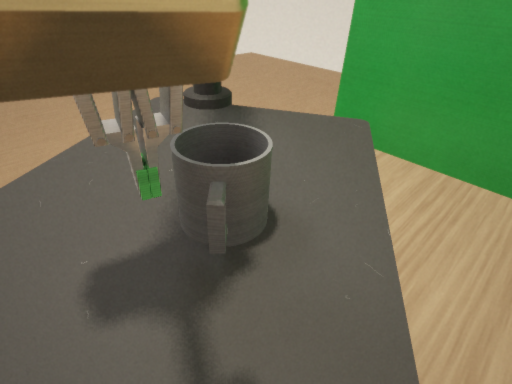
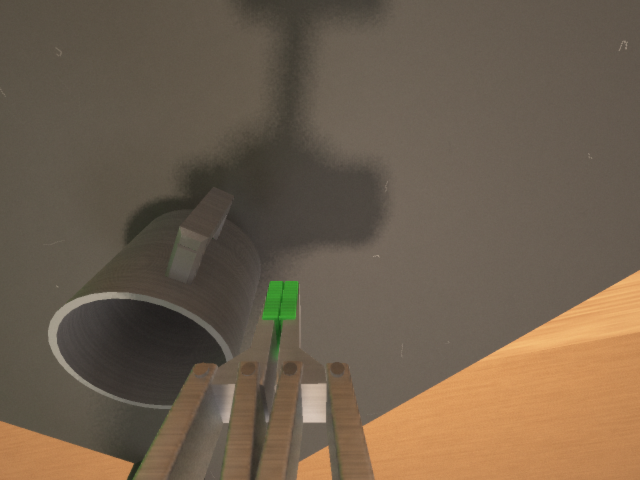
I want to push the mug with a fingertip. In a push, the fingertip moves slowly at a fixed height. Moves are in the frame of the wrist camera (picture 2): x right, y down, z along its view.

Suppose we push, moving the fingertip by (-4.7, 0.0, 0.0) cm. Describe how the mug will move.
It slides, and turns counterclockwise by about 10° (seen from above).
